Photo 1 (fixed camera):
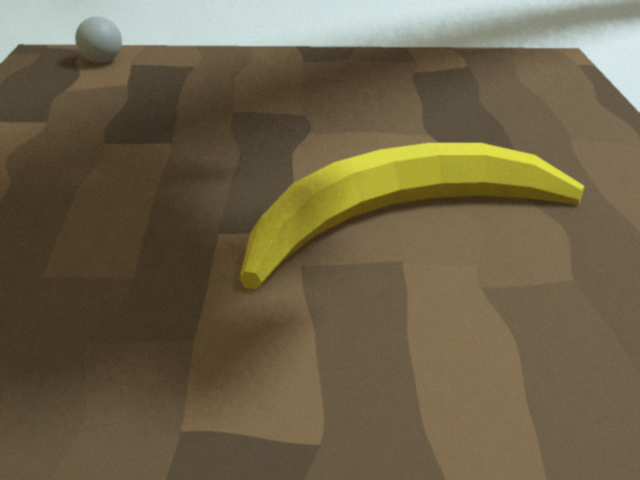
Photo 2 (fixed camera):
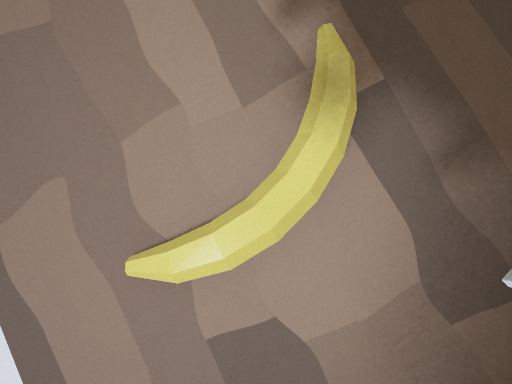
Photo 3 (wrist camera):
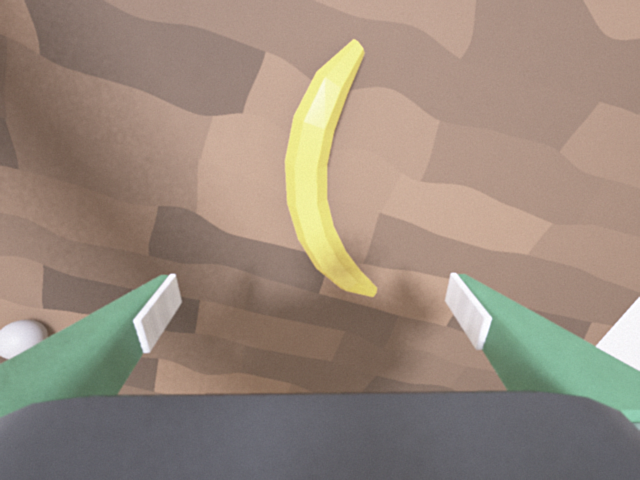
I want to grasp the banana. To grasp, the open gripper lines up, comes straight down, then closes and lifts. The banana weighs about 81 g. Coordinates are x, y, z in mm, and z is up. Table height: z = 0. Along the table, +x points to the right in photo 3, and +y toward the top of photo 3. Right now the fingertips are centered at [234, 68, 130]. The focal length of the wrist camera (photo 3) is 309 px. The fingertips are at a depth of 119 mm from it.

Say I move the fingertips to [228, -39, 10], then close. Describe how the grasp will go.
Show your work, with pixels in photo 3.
Open fingertips: [249, 312] and [366, 312]
Their height above the table: 10 mm
Way in: clear.
Between the pads: nothing. They close 11 mm to the side of it.
Answer: The fingers miss it, and close on air.
